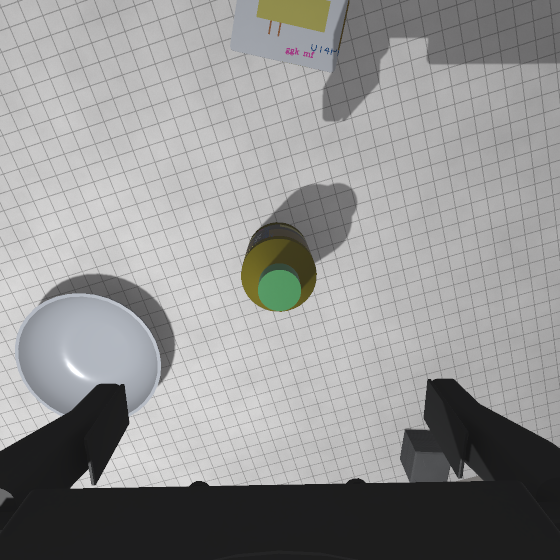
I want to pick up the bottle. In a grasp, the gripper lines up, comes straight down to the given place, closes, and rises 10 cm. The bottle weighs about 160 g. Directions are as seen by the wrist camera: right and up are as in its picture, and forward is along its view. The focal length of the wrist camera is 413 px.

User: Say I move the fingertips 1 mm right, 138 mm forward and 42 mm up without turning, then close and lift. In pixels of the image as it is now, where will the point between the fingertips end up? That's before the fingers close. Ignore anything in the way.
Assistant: (279, 281)

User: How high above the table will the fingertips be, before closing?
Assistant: 95 mm

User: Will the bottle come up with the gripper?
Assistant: Yes.
